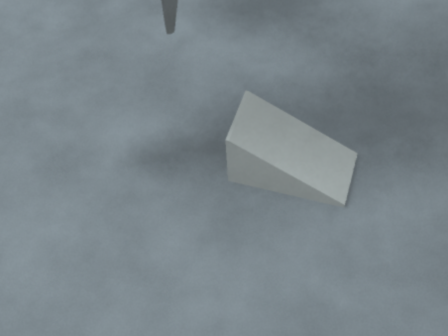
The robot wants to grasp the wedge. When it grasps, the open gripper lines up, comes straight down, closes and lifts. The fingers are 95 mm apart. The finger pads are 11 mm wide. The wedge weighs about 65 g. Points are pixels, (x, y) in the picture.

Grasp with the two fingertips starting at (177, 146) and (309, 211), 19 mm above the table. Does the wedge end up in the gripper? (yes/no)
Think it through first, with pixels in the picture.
Way in: clear.
The fingers overlap it by 22 mm from their tips.
They only catch its edge, so the first finger pushes it aside.
Answer: no
